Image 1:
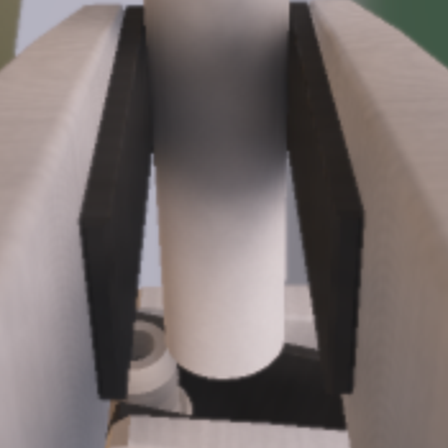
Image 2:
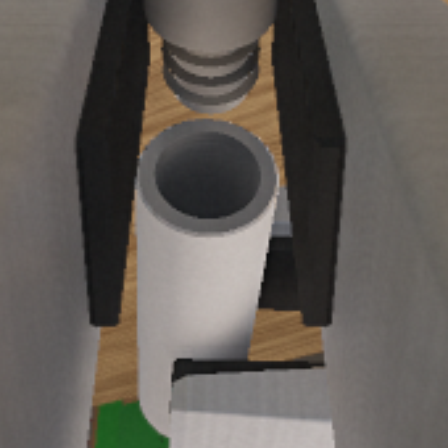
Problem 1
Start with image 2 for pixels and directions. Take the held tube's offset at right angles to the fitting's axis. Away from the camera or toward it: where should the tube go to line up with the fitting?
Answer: Away from it
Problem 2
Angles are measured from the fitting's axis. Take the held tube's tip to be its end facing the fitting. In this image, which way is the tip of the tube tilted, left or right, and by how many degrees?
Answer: Right, 3 degrees
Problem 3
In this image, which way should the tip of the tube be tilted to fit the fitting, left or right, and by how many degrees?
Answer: Left, 3 degrees
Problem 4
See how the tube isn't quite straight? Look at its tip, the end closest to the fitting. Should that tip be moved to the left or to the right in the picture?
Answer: Left
